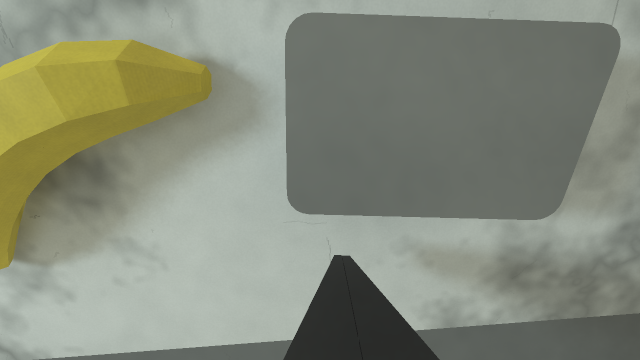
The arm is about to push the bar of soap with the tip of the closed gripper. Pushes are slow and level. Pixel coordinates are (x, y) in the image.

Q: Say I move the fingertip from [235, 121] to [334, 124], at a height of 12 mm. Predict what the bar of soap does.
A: It slides along with almost no turn.
